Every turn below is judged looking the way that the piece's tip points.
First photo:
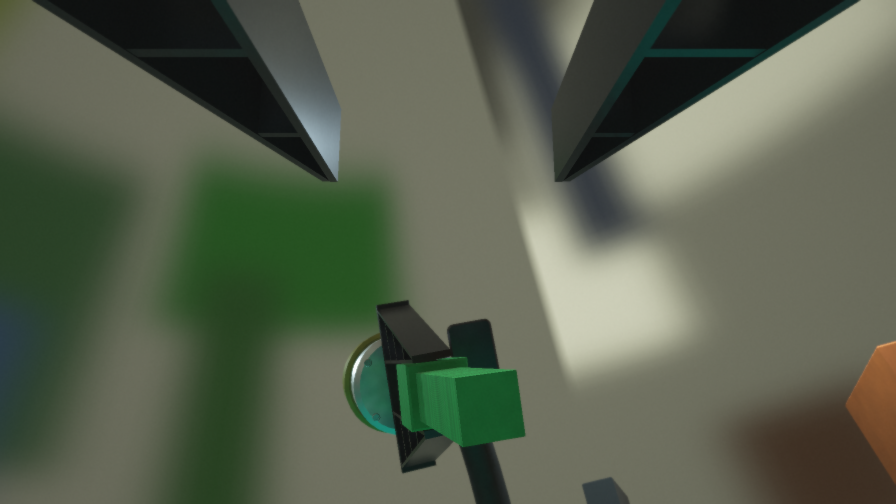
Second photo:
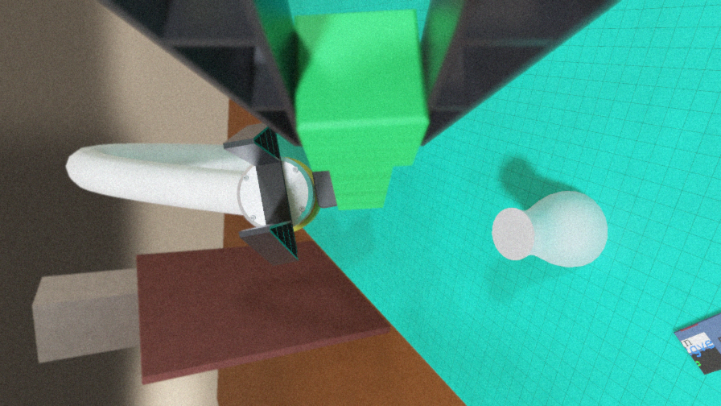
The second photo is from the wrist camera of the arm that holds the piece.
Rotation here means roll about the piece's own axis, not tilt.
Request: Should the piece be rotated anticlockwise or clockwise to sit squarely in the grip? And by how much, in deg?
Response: Clockwise, 4 degrees
